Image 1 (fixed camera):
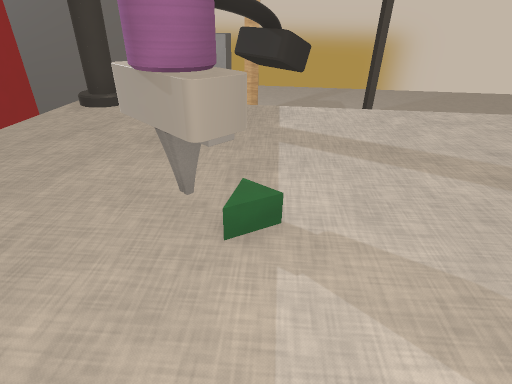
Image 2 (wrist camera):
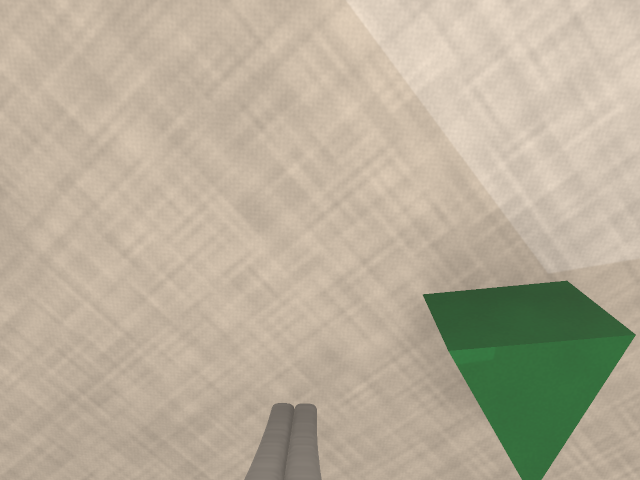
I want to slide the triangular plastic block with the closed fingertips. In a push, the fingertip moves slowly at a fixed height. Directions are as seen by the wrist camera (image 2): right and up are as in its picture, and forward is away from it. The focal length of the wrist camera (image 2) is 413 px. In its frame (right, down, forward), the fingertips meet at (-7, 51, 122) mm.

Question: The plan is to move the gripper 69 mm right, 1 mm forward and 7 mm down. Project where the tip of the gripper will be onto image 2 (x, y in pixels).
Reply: (528, 435)

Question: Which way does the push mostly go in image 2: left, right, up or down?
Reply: right

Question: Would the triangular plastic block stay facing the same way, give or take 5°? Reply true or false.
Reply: false

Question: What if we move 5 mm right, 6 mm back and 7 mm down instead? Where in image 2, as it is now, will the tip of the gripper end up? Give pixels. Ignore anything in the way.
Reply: (312, 446)
